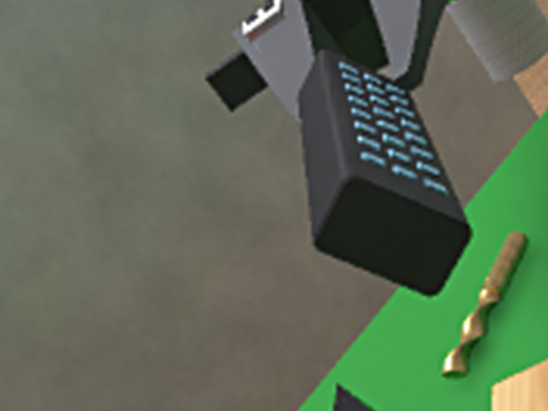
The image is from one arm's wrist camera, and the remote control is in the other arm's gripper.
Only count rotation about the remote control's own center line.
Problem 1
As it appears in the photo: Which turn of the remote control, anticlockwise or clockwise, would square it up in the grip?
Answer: clockwise

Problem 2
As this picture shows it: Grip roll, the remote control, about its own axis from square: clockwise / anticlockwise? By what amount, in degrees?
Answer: anticlockwise, 30 deg
